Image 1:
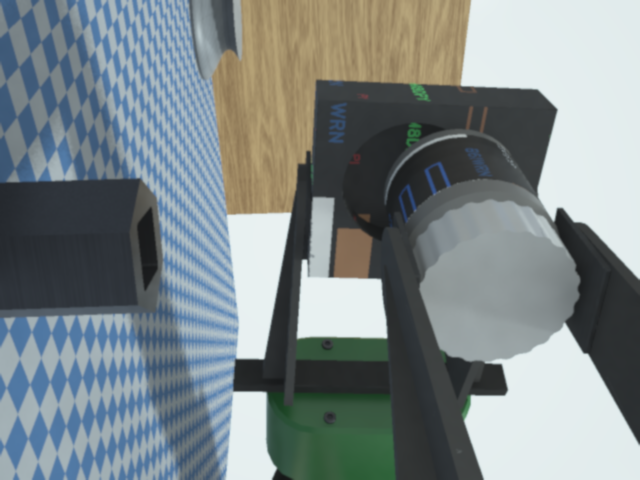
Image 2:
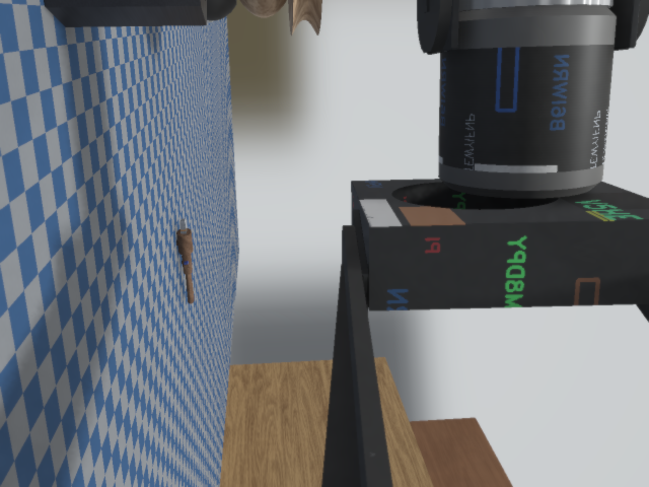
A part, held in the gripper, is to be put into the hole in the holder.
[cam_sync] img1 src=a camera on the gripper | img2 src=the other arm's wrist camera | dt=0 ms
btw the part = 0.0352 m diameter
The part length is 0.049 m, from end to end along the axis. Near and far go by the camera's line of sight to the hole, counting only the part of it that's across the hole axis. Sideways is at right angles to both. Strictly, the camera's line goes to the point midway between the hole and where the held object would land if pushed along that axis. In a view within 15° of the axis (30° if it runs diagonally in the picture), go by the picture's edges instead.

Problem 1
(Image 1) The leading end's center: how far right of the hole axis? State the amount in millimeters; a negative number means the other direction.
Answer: 9

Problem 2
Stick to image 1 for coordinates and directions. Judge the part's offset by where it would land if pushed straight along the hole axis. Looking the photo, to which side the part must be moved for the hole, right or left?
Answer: Left

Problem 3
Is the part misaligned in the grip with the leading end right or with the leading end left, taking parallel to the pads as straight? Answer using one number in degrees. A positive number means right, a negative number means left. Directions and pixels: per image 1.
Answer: 1

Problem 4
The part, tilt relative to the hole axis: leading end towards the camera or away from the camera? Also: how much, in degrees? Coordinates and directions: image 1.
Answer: Towards, 1°
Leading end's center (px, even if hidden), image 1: (449, 188)
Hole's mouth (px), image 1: (410, 187)
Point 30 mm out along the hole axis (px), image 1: (430, 246)
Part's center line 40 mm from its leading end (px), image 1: (485, 275)
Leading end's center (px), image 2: (517, 184)
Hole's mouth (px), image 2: (473, 193)
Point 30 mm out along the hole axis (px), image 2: (478, 54)
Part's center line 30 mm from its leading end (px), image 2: (524, 45)
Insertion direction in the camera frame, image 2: [0.02, 0.97, 0.25]
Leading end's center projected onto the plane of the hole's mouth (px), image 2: (516, 192)
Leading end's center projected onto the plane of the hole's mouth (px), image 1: (448, 185)

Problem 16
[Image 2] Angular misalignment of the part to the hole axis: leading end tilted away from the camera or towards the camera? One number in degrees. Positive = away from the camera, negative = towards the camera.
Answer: 1

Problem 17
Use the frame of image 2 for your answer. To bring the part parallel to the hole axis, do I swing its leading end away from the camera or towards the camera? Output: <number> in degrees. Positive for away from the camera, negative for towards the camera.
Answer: -1
